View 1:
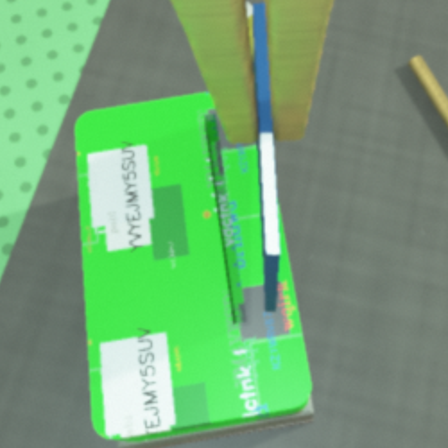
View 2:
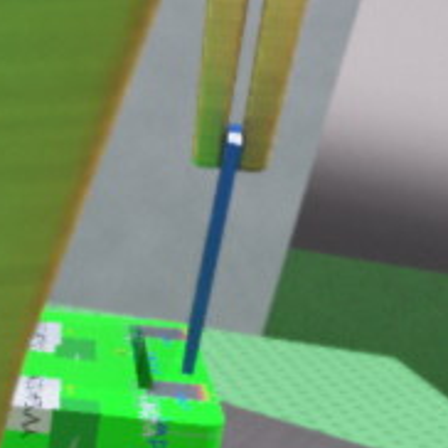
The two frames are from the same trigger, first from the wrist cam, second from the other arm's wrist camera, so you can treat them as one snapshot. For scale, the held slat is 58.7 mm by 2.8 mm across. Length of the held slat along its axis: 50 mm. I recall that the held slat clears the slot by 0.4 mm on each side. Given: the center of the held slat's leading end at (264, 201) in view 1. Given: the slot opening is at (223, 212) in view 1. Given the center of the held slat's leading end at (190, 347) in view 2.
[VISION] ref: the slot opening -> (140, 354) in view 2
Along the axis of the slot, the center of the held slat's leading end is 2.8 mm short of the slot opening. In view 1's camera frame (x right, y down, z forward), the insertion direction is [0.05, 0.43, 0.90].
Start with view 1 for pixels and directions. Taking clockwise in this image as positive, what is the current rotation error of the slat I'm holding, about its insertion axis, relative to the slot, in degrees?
+6.4°
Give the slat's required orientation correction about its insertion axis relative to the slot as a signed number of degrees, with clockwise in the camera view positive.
-6.4°
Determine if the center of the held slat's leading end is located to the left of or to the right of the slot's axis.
Right
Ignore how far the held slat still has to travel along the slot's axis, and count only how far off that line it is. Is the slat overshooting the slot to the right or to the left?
right
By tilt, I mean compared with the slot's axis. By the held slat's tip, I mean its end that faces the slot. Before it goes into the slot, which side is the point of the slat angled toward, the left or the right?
It's angled toward the left.
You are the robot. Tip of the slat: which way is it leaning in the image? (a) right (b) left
b
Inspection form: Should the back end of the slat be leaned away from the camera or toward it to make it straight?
The back end should be leaned 1.6° toward the camera.
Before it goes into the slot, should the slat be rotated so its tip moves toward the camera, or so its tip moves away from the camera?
It should be rotated so its tip moves away from the camera.
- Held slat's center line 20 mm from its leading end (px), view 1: (264, 172)
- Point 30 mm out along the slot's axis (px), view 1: (213, 173)
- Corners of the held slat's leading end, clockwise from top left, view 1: (254, 104), (264, 104), (276, 311), (264, 312)
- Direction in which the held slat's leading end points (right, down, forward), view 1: [0.01, 0.46, 0.89]
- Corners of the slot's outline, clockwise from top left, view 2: (128, 324), (142, 325), (155, 390), (138, 388)
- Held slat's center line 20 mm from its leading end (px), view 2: (207, 264)
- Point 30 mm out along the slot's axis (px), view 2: (159, 229)
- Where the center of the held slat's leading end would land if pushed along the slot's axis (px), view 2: (188, 359)
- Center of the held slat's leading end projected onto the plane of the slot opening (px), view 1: (264, 204)
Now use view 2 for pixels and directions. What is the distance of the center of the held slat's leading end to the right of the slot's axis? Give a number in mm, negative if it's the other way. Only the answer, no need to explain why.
+11.3
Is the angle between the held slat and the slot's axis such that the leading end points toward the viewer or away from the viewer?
Toward
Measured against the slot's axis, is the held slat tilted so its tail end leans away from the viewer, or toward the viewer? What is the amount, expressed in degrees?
Away, 1.9°
